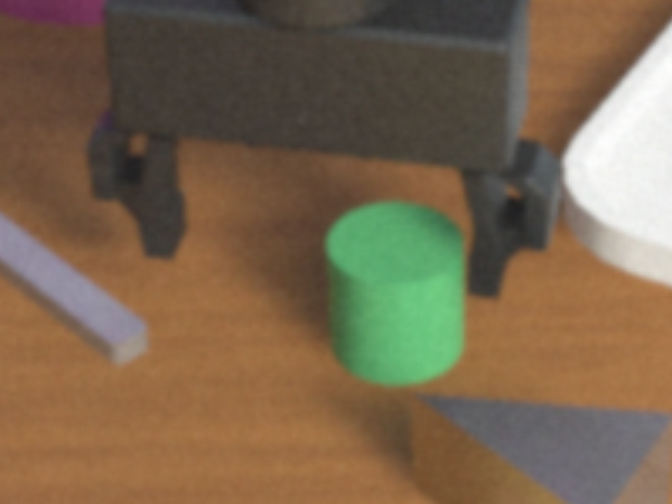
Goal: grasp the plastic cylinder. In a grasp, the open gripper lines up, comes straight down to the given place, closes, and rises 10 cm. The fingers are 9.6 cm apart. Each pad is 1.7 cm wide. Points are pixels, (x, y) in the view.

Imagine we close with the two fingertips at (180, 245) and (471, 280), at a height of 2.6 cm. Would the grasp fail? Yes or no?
No
